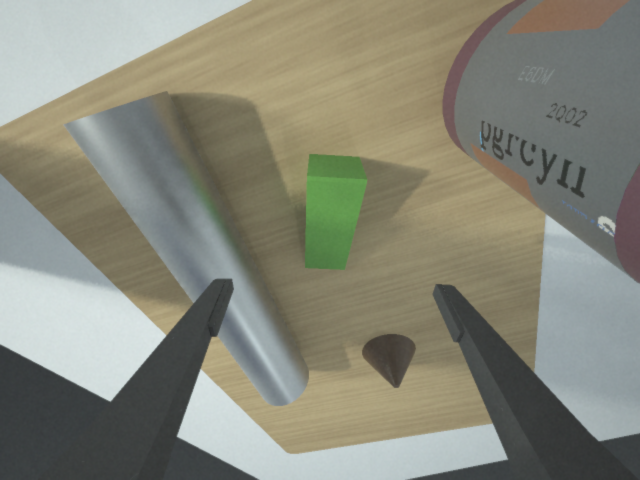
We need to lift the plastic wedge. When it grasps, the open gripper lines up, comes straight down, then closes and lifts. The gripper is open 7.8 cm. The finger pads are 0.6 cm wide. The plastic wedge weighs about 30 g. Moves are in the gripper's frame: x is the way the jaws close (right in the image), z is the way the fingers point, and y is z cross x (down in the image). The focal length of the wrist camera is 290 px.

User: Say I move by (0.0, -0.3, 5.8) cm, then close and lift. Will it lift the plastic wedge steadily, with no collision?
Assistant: Yes

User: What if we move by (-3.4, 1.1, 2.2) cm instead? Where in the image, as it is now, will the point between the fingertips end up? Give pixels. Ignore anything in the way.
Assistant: (259, 269)

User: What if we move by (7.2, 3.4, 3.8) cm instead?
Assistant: (453, 287)
